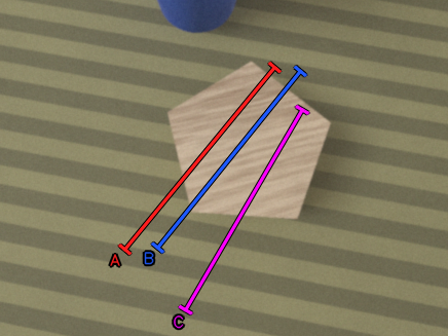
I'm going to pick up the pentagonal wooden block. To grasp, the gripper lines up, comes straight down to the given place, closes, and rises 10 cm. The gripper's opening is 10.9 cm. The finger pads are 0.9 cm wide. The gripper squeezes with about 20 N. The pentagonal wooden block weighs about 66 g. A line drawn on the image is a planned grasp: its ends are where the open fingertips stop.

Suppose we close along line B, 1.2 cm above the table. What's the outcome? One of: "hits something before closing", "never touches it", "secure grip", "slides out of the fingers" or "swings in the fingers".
secure grip
